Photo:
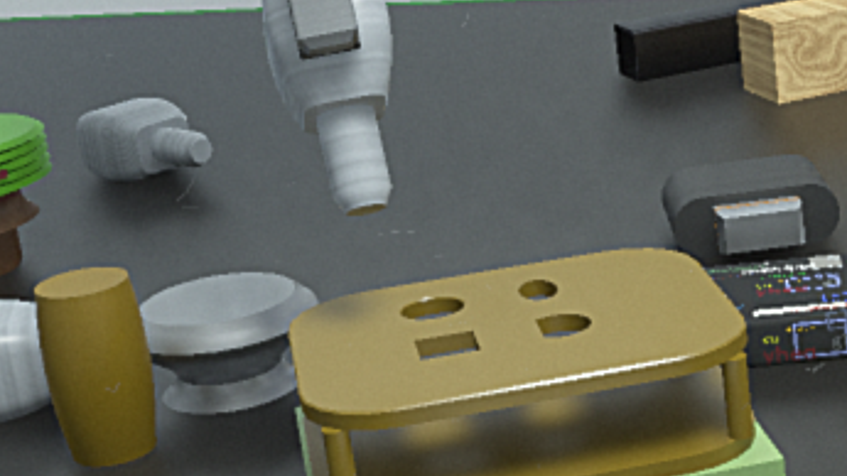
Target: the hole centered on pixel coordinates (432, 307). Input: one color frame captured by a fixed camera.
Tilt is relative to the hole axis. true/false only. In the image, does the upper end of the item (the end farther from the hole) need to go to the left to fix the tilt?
false

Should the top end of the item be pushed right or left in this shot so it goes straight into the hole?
Right.

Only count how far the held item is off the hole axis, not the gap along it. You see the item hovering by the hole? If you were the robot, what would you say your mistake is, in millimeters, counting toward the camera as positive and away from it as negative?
+8.3 mm

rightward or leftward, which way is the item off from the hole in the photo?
leftward

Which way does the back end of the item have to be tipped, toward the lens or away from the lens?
Toward the lens

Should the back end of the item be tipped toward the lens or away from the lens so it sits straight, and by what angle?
Toward the lens, 29°
